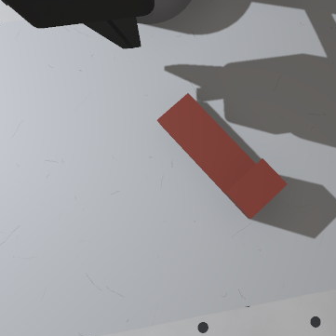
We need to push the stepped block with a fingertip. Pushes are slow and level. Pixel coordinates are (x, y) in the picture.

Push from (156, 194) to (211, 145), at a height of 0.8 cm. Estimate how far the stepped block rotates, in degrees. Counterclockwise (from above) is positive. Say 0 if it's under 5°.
-27
